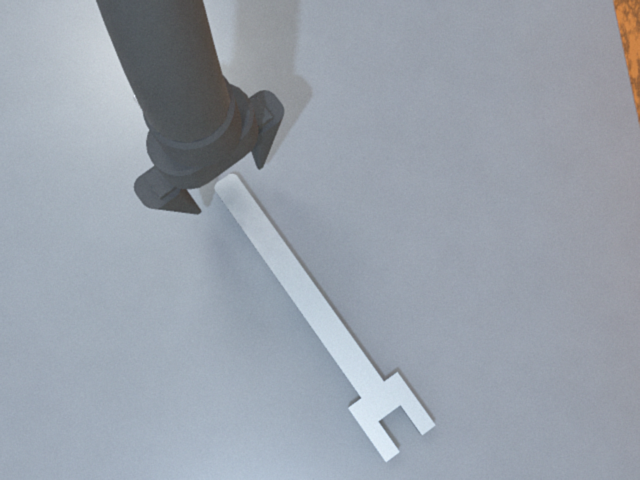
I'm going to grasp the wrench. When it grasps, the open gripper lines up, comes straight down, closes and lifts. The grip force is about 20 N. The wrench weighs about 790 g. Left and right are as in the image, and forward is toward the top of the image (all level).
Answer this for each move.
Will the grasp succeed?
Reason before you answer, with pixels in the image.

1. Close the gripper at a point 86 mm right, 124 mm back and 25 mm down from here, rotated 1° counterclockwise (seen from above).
Open fingertips: [301, 357] and [356, 314]
Their height above the table: 7 mm
Way in: clear.
The fingers overlap it by 7 mm from their tips.
Width at the pads: 23 mm
Once gripped, the pads press on it head-on.
Weight: about 790 g
Center of mass: [322, 319], 14 mm horizontally from the middle of where it's gripped
The pads can hold that.
Answer: Yes.
